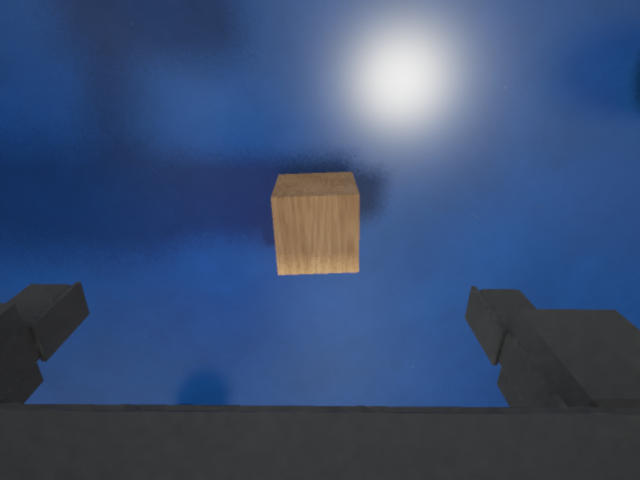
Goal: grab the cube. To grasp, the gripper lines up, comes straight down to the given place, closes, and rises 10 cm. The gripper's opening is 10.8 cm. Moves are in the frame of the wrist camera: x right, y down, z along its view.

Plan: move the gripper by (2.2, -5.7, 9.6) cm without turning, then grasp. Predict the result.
It slips out as the fingers close.

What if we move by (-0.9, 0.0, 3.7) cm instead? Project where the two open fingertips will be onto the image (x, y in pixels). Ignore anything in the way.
(123, 282) and (407, 286)

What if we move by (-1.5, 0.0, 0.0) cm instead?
(33, 299) and (415, 303)

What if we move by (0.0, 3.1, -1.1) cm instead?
(60, 425) and (483, 428)

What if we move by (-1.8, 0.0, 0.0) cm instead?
(20, 297) and (403, 301)
